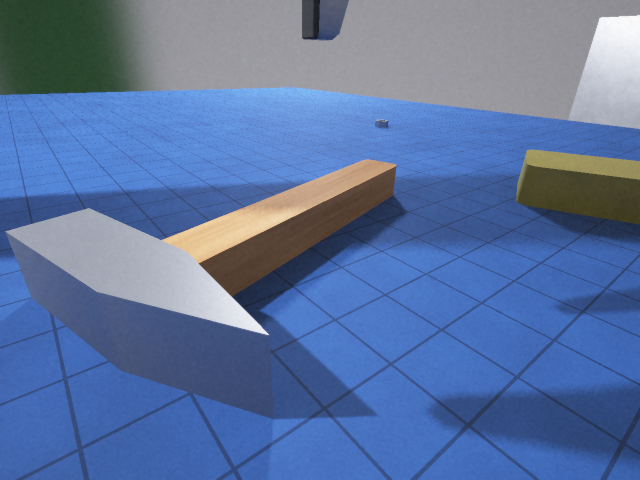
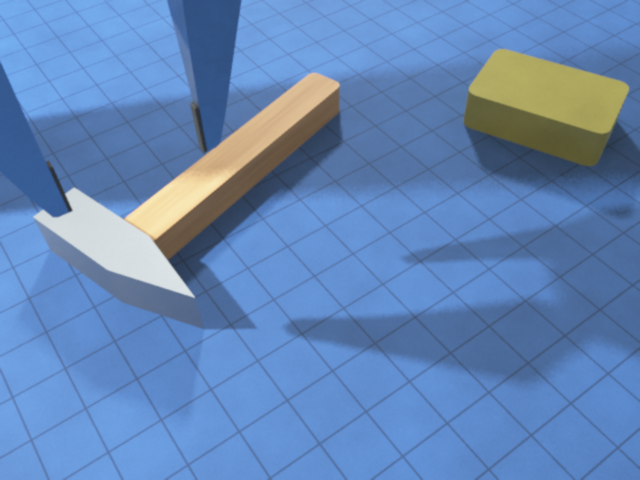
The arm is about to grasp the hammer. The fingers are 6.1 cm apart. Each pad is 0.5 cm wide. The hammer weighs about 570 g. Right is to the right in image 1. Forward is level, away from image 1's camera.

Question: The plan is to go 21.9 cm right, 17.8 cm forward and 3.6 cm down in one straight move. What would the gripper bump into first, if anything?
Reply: Nothing
